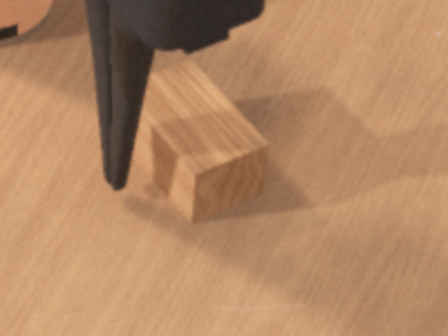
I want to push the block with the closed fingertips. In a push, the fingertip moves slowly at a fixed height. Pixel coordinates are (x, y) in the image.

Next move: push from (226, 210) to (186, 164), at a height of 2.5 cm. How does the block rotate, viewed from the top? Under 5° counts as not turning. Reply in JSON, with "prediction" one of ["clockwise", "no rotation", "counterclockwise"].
{"prediction": "clockwise"}
